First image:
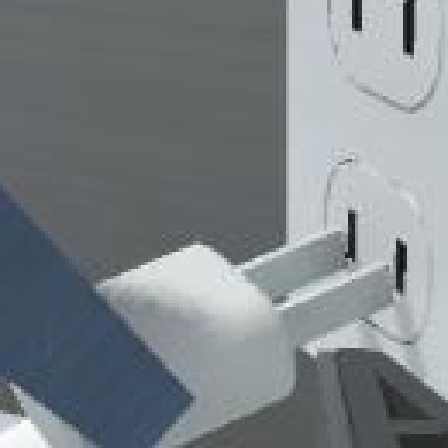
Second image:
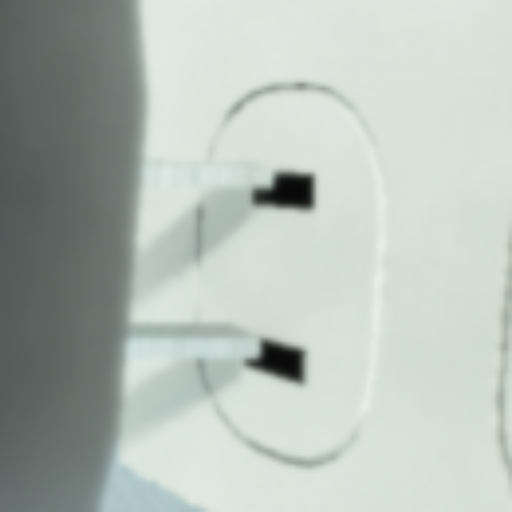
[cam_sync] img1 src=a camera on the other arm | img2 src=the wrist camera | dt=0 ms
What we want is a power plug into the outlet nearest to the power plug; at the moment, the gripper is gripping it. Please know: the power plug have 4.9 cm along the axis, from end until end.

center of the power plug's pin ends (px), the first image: (366, 263)
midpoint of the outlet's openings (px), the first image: (375, 251)
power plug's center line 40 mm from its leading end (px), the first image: (100, 378)
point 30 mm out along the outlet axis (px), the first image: (172, 293)
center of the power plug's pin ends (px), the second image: (254, 257)
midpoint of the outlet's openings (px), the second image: (278, 275)
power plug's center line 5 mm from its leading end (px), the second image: (190, 257)
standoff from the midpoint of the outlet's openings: 1 mm
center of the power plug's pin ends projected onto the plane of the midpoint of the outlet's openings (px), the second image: (262, 257)
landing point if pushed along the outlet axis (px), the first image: (371, 262)
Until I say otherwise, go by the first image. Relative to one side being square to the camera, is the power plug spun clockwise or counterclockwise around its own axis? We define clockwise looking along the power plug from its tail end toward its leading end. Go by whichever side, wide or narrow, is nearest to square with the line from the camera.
clockwise
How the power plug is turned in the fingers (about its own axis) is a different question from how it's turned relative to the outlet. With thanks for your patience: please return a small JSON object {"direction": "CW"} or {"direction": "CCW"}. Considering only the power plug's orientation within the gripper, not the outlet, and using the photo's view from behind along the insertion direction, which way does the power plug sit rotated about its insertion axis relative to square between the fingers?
{"direction": "CW"}
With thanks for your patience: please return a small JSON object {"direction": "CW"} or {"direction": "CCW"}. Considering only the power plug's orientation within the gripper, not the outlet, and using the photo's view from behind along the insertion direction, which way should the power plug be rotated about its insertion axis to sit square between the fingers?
{"direction": "CCW"}
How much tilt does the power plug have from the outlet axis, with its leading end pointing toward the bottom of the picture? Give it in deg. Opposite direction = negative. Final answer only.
-11
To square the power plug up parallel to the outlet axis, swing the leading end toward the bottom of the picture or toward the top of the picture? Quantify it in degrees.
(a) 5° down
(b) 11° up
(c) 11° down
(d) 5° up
c
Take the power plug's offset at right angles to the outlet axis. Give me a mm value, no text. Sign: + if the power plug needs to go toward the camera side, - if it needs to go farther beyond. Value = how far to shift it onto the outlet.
2
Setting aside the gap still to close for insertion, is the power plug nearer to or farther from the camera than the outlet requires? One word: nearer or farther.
farther
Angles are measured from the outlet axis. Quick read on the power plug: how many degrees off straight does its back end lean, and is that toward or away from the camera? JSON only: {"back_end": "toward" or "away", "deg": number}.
{"back_end": "away", "deg": 6}
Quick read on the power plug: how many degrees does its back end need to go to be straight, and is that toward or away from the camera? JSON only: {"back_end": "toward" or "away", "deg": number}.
{"back_end": "toward", "deg": 6}
